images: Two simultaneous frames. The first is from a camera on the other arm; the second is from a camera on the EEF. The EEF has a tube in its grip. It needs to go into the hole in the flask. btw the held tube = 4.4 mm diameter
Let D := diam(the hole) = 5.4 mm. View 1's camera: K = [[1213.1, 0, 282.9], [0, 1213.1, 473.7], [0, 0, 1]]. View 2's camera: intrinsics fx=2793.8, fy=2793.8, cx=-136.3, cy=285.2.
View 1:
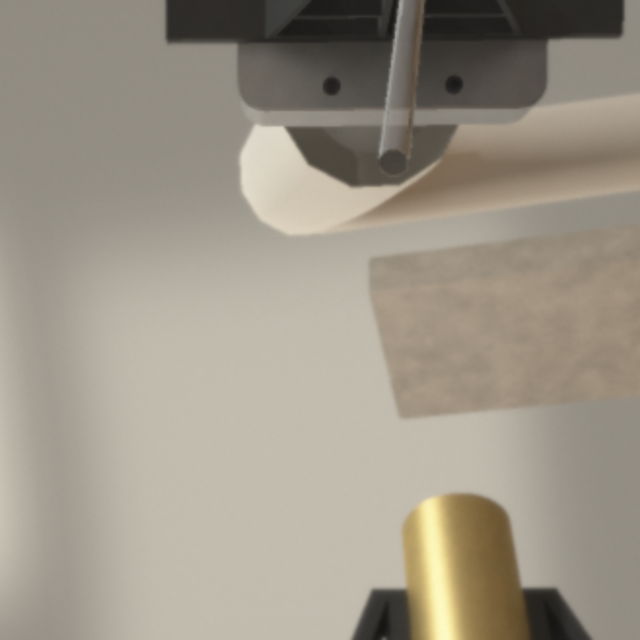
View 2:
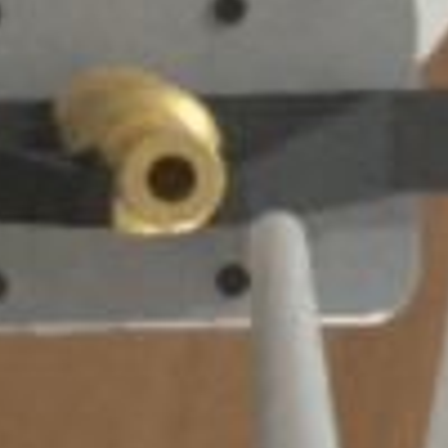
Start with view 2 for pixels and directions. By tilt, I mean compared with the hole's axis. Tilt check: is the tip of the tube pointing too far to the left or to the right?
right

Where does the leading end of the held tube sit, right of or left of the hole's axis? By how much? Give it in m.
0.0023 m right

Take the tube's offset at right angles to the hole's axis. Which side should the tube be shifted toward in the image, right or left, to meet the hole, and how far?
Left, 2.3 mm

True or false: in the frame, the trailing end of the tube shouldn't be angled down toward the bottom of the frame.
True

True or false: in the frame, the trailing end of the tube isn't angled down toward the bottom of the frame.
False
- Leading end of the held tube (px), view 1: (393, 162)
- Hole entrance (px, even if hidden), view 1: (455, 527)
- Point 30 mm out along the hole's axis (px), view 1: (431, 338)
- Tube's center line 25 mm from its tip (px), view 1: (402, 83)
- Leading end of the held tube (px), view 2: (277, 238)
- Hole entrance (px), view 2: (171, 179)
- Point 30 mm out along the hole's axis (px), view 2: (200, 202)
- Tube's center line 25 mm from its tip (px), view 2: (280, 287)
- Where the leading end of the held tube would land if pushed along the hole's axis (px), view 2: (193, 177)
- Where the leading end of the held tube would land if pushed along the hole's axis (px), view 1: (433, 526)

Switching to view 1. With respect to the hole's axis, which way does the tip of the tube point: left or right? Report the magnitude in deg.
6° left

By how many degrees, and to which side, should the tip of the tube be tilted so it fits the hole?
6° to the right
